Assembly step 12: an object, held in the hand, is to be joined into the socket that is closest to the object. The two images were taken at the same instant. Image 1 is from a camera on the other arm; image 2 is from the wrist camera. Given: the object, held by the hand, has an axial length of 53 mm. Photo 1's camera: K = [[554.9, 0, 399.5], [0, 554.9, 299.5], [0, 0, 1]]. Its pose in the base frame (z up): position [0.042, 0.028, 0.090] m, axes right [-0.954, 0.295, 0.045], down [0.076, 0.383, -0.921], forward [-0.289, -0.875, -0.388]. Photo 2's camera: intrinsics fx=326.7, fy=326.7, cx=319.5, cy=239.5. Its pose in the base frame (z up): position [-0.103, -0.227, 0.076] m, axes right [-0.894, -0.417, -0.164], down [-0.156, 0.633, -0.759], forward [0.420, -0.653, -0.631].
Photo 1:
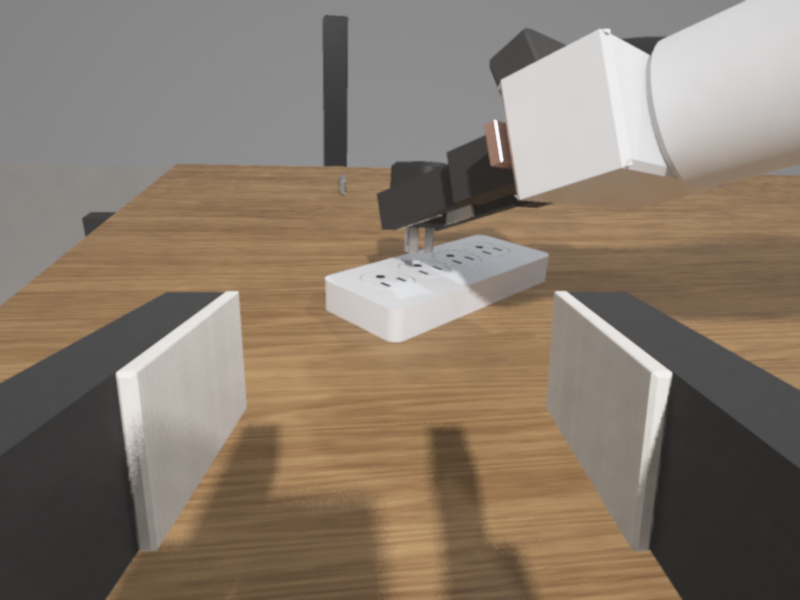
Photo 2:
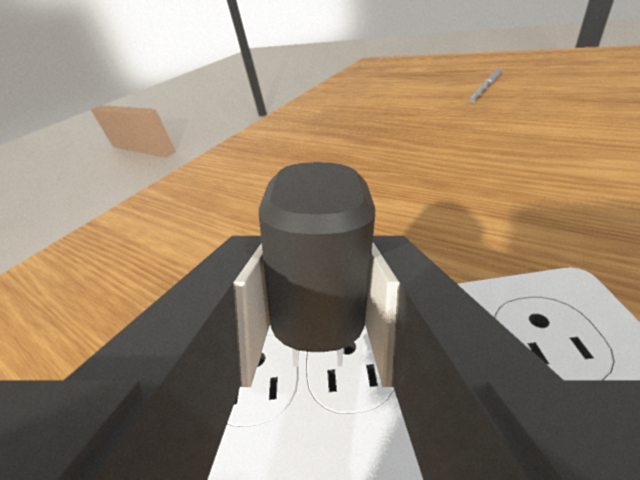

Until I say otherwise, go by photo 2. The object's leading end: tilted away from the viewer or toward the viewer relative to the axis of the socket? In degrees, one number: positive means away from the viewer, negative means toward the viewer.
-7
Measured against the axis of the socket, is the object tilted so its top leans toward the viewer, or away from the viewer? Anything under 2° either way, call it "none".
away
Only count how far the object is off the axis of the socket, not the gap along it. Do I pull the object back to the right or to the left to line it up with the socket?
right
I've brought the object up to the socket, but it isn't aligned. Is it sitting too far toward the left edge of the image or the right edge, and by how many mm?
The left edge, 8.4 mm
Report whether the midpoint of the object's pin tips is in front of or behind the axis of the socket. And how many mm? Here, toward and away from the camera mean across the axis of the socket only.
2.0 mm behind
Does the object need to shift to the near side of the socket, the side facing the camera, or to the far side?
near
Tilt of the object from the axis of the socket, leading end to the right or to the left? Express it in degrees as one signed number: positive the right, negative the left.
-11
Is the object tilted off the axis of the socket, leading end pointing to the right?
no
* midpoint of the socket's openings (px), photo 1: (424, 268)
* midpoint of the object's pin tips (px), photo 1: (414, 252)
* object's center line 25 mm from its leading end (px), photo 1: (417, 210)
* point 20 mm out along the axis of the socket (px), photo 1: (426, 236)
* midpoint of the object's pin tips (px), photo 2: (318, 344)
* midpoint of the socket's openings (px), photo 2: (349, 362)
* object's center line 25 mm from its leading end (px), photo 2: (317, 280)
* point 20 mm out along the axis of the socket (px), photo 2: (342, 326)
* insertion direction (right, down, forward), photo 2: [0.16, 0.76, 0.63]
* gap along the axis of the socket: 11.6 mm
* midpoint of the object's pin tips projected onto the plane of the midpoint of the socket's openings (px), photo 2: (323, 364)
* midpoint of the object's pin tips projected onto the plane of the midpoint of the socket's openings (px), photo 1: (413, 270)
